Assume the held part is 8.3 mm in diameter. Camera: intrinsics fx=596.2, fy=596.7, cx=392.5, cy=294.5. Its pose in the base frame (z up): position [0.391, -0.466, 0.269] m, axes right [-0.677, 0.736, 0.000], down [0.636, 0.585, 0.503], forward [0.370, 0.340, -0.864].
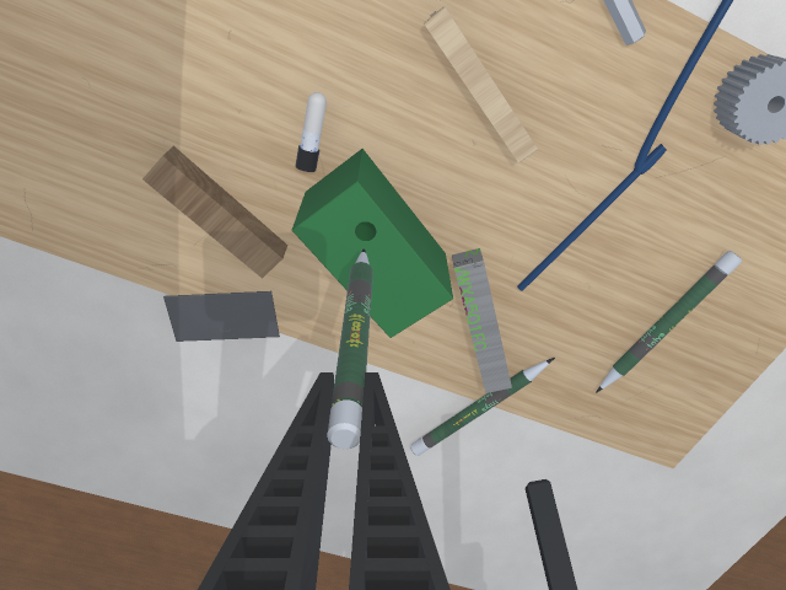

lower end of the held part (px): (363, 249)
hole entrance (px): (365, 231)
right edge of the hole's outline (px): (376, 232)
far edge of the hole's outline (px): (364, 241)
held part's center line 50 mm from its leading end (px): (356, 319)
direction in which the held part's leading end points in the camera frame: [0.00, -0.50, 0.87]
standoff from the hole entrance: 17 mm
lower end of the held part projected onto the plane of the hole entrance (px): (365, 231)
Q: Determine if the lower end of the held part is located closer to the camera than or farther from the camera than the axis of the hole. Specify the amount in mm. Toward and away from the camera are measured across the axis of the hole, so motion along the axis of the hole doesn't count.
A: 0 mm
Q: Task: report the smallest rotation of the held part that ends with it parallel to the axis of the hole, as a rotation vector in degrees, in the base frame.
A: [0, 0, 0]
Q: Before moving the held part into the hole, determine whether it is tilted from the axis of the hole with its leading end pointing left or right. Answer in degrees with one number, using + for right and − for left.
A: +0.2
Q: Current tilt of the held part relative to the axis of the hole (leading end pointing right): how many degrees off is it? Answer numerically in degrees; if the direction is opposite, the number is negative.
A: +0.2
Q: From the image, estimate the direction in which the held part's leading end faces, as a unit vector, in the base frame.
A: [0.00, 0.00, -1.00]
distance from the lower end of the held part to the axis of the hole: 0 mm
